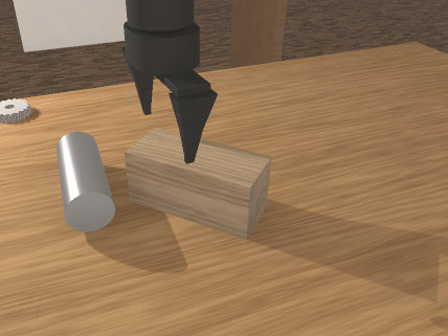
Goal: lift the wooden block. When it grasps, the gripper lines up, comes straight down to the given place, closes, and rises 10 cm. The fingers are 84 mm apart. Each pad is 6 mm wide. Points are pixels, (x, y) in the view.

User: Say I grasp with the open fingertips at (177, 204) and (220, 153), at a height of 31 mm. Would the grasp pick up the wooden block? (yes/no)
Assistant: yes
